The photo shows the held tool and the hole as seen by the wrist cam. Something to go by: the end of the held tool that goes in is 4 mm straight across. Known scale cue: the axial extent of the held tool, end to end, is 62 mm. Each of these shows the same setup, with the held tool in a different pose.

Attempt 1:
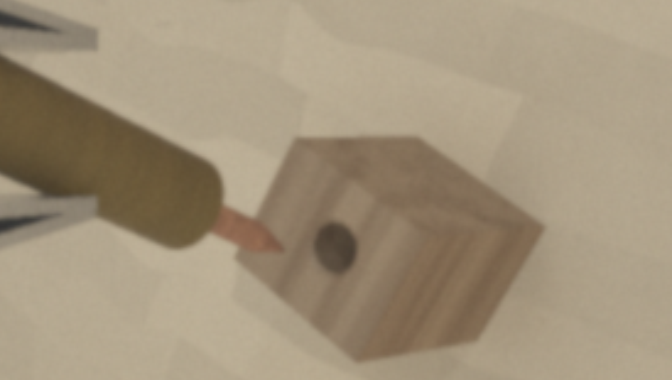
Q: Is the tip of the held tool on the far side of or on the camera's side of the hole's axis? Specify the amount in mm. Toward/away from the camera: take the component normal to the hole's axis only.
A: Far side, 2 mm
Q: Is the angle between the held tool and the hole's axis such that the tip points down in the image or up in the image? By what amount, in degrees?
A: Down, 19 degrees
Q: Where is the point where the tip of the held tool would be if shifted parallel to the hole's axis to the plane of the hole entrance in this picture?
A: (319, 246)

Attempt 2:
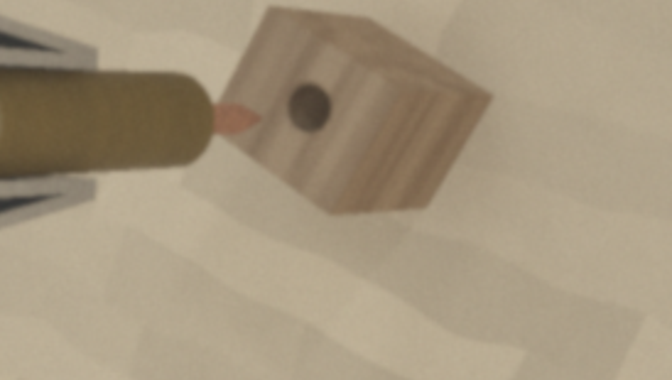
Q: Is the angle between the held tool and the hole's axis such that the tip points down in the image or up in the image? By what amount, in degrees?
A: Up, 1 degree
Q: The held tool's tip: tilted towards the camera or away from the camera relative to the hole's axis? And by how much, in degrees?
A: 0 degrees
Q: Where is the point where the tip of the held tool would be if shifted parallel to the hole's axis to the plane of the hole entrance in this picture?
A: (306, 119)

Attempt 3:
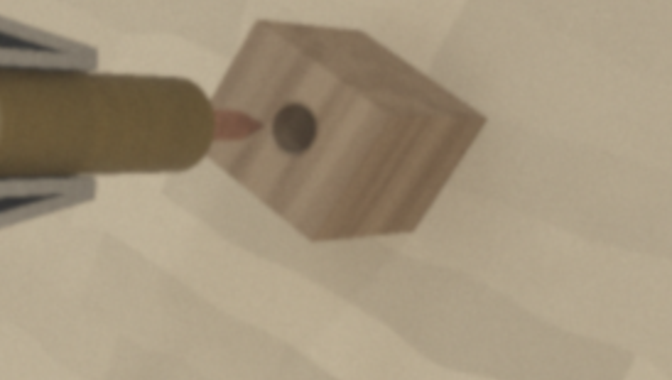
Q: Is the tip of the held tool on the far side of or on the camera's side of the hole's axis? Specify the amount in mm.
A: Far side, 3 mm
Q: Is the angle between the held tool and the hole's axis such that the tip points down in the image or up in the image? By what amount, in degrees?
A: 0 degrees
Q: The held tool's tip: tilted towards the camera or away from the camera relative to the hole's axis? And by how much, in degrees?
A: 0 degrees
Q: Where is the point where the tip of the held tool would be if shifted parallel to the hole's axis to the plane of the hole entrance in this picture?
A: (272, 125)

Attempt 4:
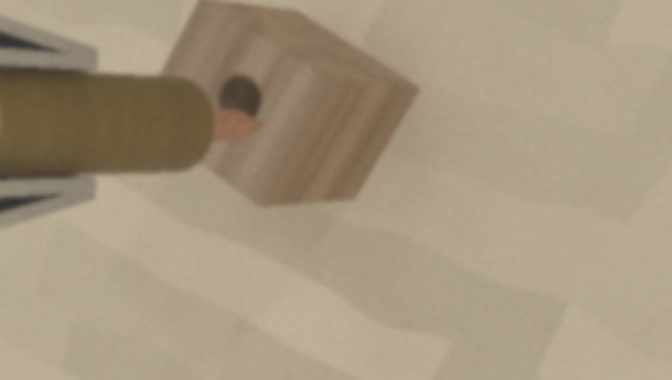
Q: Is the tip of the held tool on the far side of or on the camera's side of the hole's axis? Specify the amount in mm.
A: Camera's side, 8 mm
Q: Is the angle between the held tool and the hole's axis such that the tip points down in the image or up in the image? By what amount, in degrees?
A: 0 degrees
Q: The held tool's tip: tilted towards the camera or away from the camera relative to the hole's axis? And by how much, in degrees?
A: Towards, 3 degrees
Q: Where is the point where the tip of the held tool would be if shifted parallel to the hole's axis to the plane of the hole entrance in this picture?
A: (285, 125)

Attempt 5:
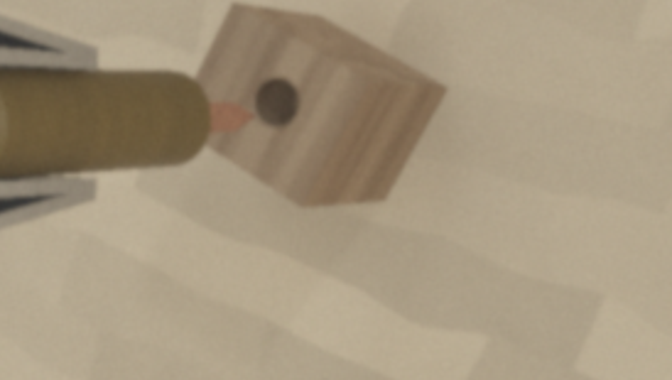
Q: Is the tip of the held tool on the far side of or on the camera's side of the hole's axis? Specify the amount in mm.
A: Camera's side, 3 mm
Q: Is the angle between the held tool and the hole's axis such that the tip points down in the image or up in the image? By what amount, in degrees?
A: Up, 2 degrees
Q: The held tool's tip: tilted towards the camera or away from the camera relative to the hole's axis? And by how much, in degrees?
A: Towards, 3 degrees
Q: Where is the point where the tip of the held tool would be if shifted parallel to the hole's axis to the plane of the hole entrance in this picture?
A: (291, 117)

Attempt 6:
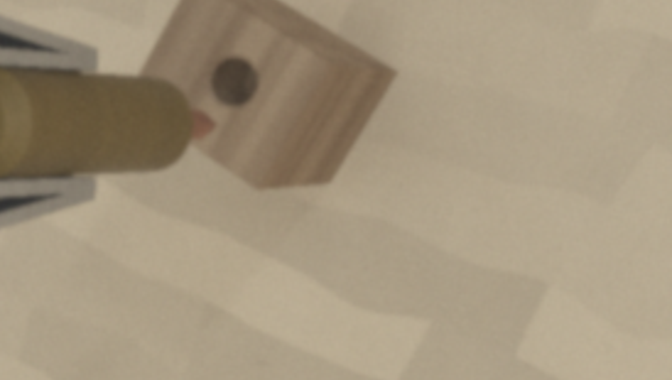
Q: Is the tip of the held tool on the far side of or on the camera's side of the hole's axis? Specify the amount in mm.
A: 0 mm
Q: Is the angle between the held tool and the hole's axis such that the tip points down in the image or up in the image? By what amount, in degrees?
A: 0 degrees
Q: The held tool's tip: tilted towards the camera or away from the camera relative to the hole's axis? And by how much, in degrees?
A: 0 degrees
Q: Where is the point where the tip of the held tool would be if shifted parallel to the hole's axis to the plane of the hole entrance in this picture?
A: (228, 125)
